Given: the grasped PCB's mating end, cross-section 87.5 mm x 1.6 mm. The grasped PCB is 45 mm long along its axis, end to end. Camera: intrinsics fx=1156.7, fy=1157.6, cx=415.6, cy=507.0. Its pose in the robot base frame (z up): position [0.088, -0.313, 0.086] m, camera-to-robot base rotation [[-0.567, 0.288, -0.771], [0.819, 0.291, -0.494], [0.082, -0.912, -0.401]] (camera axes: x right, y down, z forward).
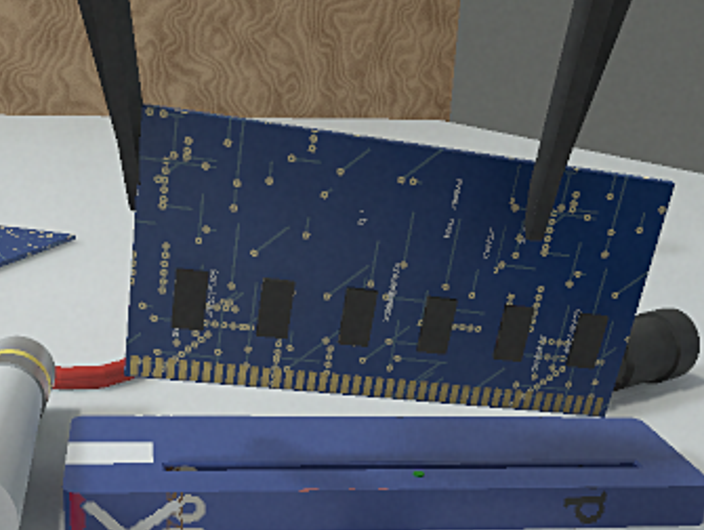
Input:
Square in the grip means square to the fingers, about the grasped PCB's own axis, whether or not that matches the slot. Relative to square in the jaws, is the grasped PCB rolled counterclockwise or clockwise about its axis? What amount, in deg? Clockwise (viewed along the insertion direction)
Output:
Counterclockwise, 9.0°
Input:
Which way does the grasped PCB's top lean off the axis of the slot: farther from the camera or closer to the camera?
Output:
Closer
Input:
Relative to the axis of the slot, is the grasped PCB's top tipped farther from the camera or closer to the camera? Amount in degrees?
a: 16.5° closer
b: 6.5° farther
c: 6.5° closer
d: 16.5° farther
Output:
c
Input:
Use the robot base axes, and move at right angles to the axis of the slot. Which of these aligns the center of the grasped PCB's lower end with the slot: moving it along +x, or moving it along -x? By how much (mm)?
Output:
-x, 5 mm
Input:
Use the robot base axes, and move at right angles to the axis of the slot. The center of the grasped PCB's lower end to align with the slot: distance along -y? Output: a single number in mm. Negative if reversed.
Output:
-5
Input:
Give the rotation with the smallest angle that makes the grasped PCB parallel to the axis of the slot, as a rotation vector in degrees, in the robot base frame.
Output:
[9, -2, 0]
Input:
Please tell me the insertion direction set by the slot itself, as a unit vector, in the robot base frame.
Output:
[0.00, 0.00, -1.00]
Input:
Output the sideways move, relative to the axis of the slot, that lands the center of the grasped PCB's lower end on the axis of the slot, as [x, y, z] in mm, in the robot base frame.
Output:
[-5.3, 5.4, 0.0]
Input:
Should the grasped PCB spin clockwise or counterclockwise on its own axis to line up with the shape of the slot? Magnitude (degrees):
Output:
Counterclockwise, 0.4°
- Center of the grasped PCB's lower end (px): (377, 396)
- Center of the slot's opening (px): (412, 464)
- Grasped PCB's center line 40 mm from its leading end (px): (419, 173)
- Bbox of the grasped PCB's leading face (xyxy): [136, 373, 594, 416]
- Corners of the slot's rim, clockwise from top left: (170, 463), (630, 460), (636, 466), (170, 469)
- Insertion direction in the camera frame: [-0.08, 0.91, 0.40]
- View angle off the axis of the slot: 68.4°
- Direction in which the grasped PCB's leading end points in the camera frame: [-0.19, 0.85, 0.50]
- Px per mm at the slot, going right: 5.4
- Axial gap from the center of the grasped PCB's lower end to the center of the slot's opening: 13 mm
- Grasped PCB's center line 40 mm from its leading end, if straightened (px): (393, 164)
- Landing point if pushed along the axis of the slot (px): (372, 464)
